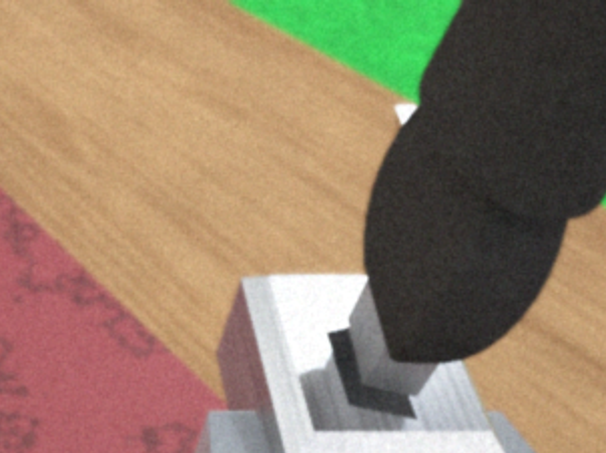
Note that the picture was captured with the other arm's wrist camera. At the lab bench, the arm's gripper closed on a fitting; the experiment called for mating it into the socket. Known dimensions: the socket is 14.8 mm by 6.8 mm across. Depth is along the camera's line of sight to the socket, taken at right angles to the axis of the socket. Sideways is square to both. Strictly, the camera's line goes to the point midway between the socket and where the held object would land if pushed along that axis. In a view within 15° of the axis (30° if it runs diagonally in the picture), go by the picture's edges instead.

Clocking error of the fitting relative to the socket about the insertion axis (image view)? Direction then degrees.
CW 3.3 deg
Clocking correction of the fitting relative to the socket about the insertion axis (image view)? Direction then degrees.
CCW 3.3 deg
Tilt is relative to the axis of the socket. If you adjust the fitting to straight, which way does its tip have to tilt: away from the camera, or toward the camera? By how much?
Toward the camera, 1.6 degrees
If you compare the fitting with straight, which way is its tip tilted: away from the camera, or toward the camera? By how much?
Away from the camera, 1.6 degrees
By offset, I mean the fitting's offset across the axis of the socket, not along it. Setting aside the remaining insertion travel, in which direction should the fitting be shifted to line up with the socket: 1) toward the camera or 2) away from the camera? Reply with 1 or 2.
1
